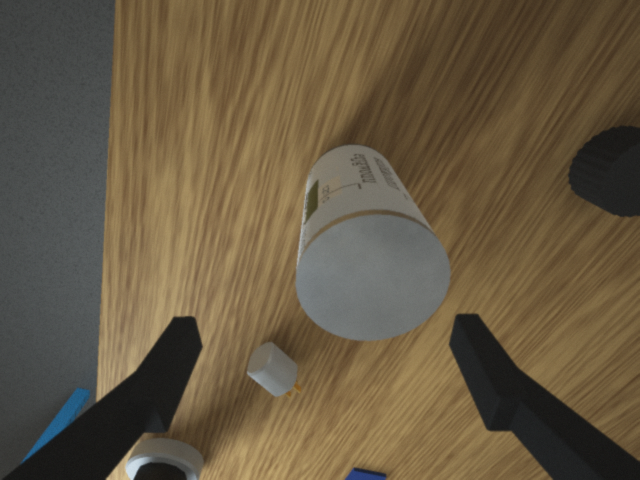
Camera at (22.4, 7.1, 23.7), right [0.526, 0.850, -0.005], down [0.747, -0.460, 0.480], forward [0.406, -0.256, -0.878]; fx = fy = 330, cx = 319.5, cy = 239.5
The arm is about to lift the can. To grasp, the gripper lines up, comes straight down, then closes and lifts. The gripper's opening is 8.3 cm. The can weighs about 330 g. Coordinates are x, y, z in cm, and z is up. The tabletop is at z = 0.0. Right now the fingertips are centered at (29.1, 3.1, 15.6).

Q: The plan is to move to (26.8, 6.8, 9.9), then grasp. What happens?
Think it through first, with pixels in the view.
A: Open fingertips: (271, 165) and (468, 162)
Their height above the table: 9.9 cm
Way in: clear.
Between the pads: nothing. They close 0.7 cm to the side of it.
Answer: The fingers miss it, and close on air.
